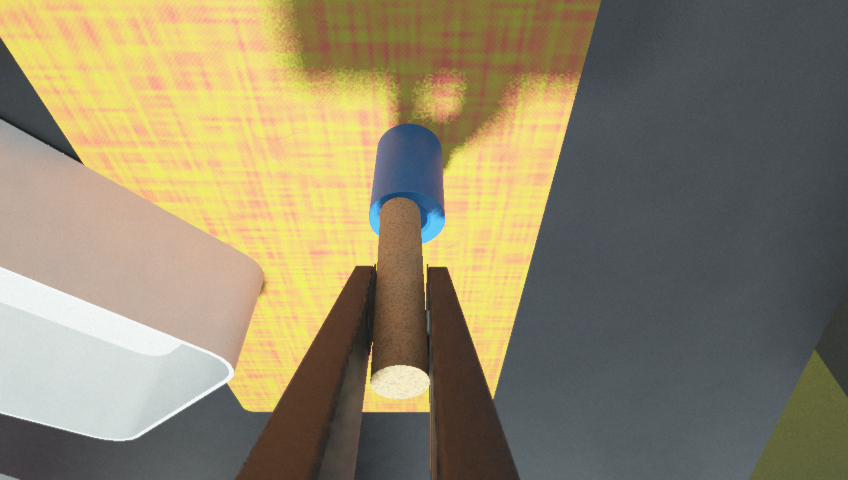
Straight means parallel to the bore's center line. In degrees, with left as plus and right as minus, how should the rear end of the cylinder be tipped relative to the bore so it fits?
+1.8°

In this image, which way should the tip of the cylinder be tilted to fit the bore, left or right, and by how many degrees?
Right, 1.8 degrees

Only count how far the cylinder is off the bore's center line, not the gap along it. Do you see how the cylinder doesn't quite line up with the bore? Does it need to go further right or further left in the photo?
It needs to go further right.

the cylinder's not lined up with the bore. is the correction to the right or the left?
to the right

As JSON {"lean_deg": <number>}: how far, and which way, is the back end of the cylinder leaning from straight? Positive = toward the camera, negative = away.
{"lean_deg": 6.3}

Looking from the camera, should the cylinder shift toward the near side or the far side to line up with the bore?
Far side

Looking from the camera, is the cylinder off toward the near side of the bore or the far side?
Near side
